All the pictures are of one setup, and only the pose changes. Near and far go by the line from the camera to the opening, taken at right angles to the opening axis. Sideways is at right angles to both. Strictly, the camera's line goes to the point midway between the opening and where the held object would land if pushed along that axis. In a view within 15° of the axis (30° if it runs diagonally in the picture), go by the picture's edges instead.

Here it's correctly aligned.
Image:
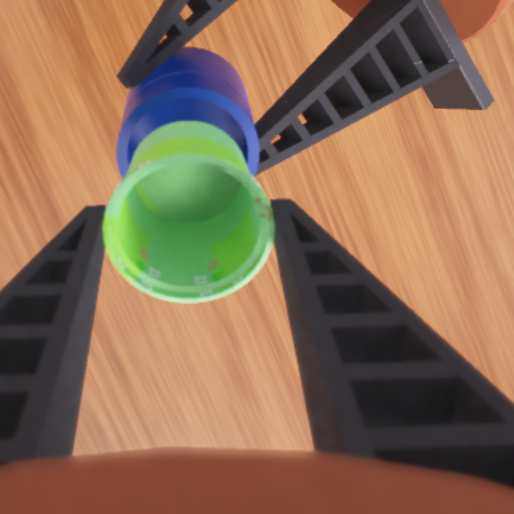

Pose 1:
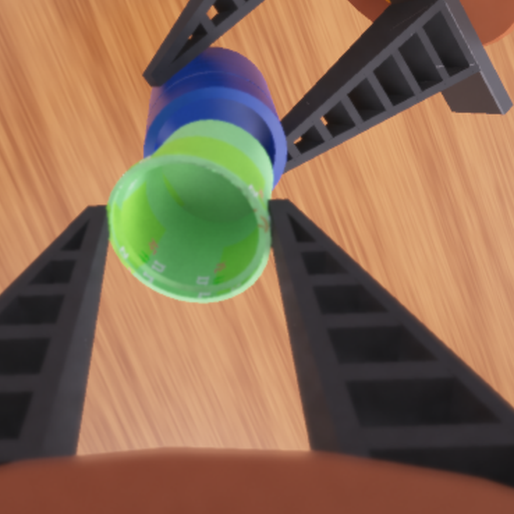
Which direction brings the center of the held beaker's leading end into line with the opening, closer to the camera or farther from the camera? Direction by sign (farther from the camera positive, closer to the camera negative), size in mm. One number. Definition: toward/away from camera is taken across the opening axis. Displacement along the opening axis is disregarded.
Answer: 0.4
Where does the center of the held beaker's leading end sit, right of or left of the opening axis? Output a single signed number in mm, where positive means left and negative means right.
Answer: 0.4
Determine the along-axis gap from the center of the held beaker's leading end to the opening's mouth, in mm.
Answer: 10.7 mm

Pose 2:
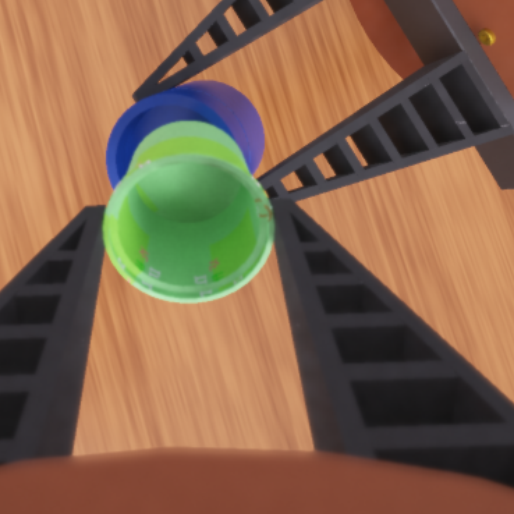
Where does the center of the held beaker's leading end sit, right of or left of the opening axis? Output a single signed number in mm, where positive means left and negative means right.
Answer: -7.3
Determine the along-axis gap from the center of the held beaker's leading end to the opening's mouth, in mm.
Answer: 10.4 mm

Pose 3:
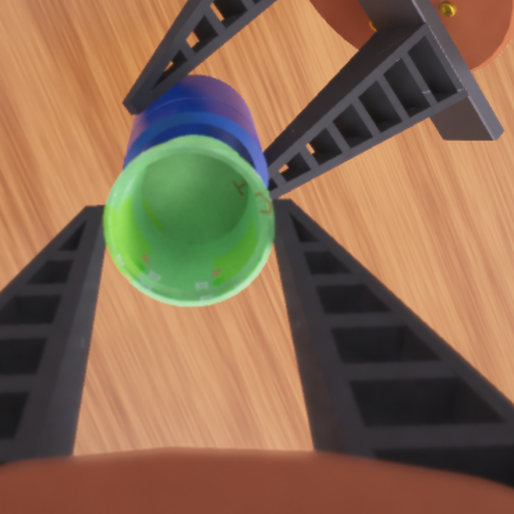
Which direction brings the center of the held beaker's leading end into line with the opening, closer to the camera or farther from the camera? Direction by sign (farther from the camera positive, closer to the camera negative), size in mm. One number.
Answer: -0.4
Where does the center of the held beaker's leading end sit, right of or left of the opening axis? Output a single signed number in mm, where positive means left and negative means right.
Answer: 0.0
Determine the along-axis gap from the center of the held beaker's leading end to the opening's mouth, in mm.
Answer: 4.9 mm

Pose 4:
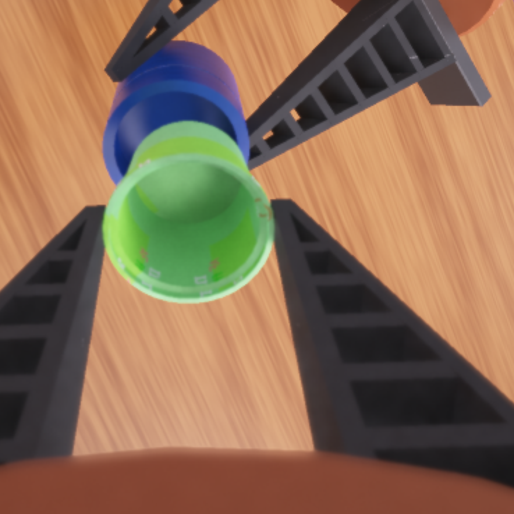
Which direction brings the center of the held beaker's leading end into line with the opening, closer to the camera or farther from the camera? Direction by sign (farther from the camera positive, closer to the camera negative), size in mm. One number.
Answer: -3.0
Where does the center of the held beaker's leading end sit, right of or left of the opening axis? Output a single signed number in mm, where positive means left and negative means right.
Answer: -2.8
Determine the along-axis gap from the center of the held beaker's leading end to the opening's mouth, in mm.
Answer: 7.1 mm

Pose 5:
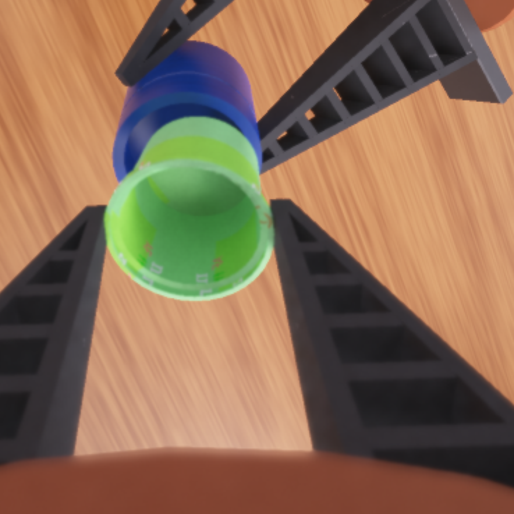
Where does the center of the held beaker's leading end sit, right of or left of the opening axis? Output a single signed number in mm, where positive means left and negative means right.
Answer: -2.9
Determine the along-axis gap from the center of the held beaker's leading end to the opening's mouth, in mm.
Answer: 3.8 mm

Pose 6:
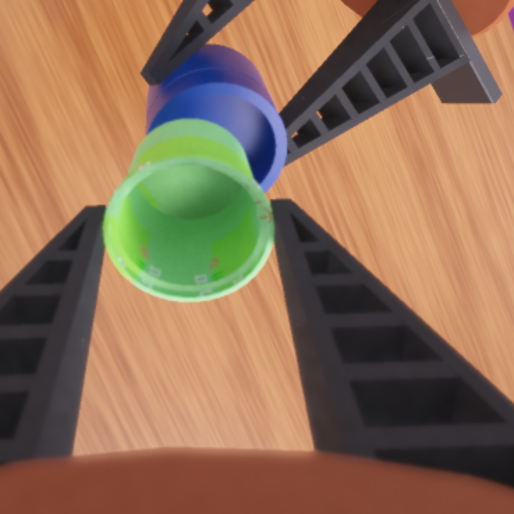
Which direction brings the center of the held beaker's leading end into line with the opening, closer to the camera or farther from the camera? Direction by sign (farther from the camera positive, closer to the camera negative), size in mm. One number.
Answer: 1.0
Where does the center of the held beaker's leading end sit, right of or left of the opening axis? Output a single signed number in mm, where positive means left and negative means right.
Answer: 6.8
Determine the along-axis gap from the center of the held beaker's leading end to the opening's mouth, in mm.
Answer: 11.3 mm

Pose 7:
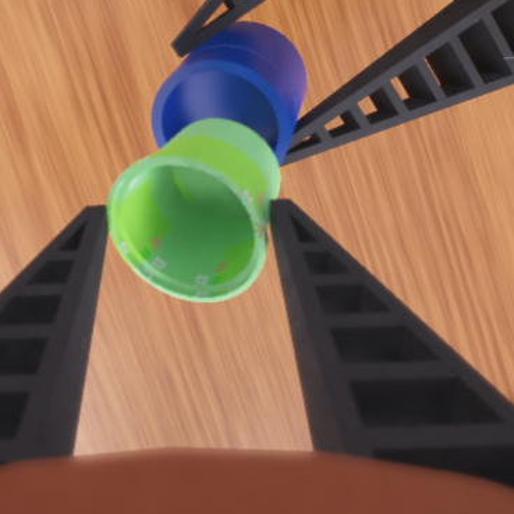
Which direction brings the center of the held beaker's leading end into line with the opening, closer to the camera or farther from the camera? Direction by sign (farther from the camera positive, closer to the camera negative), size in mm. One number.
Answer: -1.8
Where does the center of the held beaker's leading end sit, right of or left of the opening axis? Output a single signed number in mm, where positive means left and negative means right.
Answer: -5.7
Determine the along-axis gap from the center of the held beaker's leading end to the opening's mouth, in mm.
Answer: 14.2 mm
